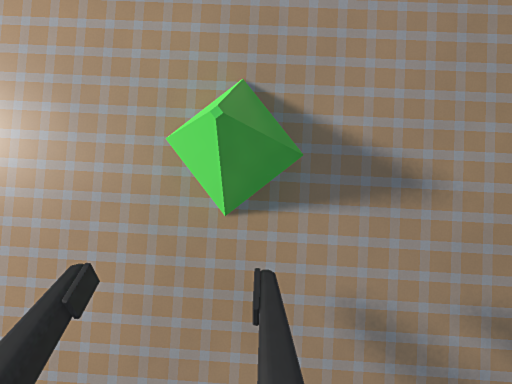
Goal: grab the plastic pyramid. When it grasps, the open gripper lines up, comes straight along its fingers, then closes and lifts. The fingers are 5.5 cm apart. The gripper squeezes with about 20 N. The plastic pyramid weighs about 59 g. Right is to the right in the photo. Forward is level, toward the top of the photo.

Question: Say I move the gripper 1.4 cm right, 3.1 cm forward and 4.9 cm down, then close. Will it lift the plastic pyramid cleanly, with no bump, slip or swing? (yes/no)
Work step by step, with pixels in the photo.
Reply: Open fingertips: (177, 190) and (284, 193)
Their height above the table: 1.1 cm
Way in: clear.
The fingers overlap it by 0.7 cm from their tips.
They meet a corner or a slope.
That's too steep for friction to hold.
Answer: no

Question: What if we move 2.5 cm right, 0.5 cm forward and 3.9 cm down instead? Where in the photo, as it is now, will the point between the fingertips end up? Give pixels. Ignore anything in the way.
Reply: (251, 243)
